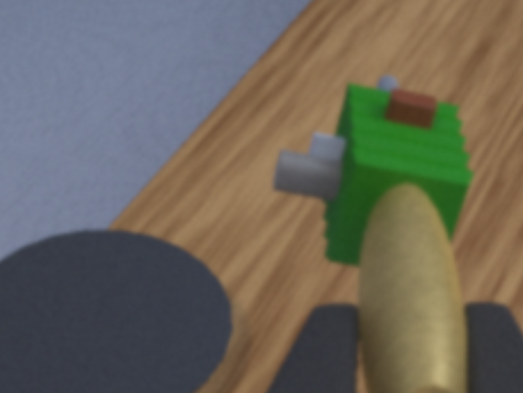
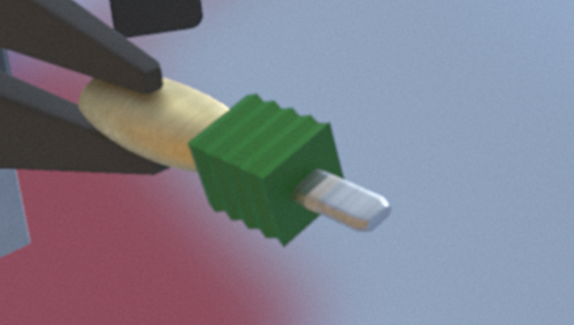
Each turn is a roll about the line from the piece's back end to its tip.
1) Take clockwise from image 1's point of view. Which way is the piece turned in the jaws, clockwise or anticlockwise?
clockwise
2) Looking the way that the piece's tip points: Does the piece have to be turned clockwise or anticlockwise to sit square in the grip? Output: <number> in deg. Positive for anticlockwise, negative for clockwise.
+15.4
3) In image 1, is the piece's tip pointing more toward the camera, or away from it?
away
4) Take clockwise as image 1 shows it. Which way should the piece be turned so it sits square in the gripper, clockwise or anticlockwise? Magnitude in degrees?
15.4° anticlockwise
